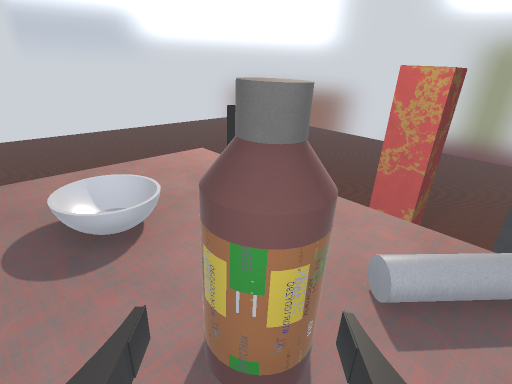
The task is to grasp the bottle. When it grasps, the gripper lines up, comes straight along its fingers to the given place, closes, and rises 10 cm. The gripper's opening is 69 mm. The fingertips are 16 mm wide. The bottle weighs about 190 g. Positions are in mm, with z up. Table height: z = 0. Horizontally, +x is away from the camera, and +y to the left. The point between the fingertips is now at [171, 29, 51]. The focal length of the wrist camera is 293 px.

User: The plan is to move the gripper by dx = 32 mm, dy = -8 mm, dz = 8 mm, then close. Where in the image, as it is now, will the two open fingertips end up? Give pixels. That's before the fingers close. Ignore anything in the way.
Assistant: [188, 252] and [341, 257]

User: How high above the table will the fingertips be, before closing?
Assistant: 59 mm

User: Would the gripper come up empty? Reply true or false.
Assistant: false

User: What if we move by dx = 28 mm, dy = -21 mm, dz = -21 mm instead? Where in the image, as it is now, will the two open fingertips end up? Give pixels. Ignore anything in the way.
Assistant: [217, 307] and [360, 311]

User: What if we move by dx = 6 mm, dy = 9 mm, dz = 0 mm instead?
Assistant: [129, 308] and [310, 313]
